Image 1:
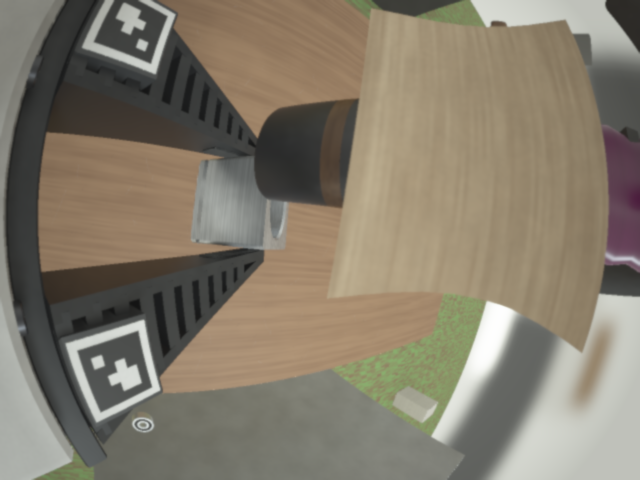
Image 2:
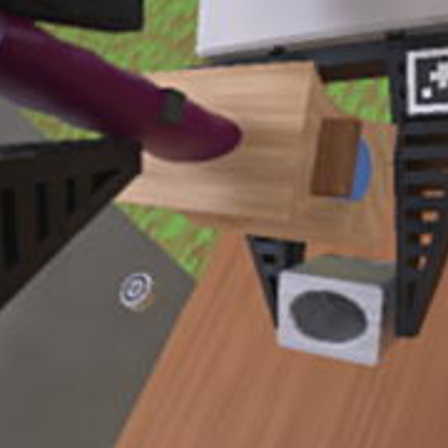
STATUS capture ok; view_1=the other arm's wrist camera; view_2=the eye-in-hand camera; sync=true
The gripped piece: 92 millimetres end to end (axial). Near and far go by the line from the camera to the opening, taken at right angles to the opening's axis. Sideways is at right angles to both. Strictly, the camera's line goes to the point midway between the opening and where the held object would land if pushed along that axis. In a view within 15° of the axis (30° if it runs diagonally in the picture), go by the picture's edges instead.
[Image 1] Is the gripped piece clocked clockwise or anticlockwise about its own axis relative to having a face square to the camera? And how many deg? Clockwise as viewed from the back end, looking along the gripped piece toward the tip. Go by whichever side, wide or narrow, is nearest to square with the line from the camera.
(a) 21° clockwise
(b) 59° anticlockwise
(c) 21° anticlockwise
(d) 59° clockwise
a
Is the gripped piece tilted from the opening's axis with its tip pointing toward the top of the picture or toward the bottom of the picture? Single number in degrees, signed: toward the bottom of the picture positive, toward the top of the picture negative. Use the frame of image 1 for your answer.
-2
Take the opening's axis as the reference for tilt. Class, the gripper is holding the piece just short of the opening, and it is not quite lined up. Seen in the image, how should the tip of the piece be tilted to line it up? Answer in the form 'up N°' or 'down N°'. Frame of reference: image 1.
down 2°
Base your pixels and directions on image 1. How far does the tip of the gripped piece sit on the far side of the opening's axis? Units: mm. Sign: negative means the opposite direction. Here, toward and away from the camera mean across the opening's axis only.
-29
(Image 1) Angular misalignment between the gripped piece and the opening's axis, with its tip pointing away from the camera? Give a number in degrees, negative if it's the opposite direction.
+19
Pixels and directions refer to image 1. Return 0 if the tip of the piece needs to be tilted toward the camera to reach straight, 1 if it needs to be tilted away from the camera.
0
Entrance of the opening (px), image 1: (278, 205)
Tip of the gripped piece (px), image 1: (275, 152)
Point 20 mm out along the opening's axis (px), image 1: (342, 208)
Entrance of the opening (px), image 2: (327, 318)
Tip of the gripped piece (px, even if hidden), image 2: (340, 202)
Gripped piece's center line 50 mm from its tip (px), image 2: (191, 138)
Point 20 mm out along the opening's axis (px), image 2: (289, 342)
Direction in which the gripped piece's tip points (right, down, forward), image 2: [0.57, 0.23, 0.79]
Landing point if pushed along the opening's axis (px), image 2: (356, 197)
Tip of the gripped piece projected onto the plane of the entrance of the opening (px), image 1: (234, 154)
